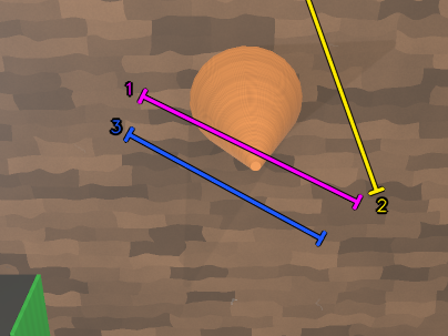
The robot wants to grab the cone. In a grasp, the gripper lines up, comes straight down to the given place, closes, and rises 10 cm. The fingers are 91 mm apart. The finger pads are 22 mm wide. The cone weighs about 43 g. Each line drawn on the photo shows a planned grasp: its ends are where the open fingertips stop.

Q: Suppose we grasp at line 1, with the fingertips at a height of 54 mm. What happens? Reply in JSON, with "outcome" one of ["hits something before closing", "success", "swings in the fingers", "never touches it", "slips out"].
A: {"outcome": "success"}
